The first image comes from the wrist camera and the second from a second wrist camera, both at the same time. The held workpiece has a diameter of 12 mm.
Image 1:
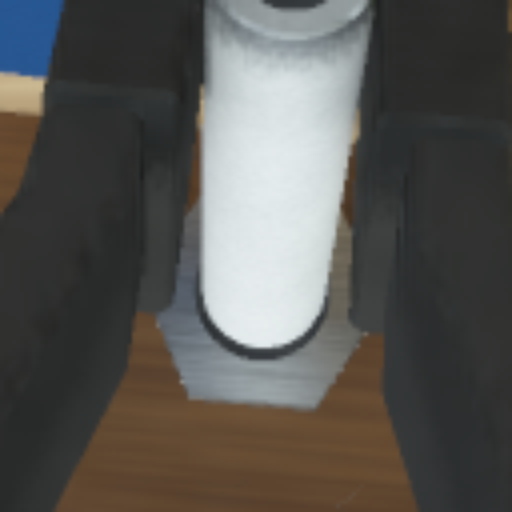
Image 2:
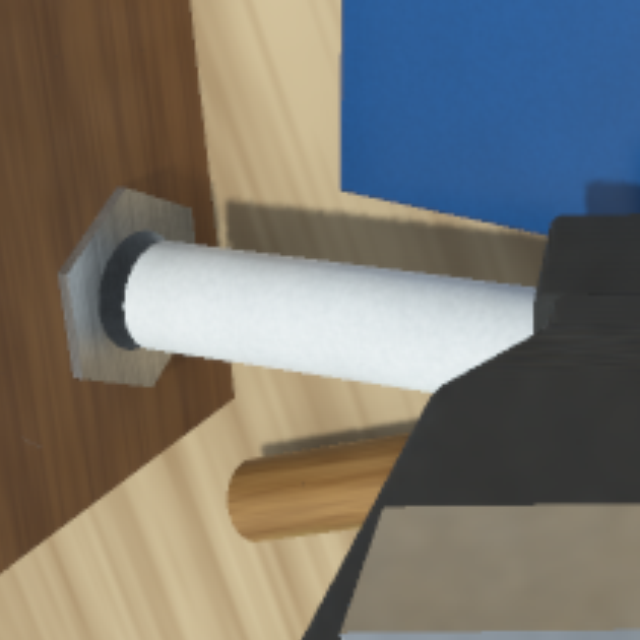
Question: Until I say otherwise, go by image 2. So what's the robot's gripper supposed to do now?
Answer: It's lined up and straight, so guide it straight in.
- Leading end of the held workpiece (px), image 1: [264, 283]
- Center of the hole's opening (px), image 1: [262, 289]
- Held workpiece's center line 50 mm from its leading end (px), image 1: [282, 81]
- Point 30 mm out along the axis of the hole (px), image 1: [272, 183]
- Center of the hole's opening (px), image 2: [139, 289]
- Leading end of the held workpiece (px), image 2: [160, 294]
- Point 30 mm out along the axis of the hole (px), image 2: [376, 323]
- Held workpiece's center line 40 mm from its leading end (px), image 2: [486, 340]
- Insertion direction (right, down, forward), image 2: [-0.95, -0.09, 0.31]
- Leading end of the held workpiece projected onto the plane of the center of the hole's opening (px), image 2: [138, 291]
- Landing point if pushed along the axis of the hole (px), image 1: [263, 292]
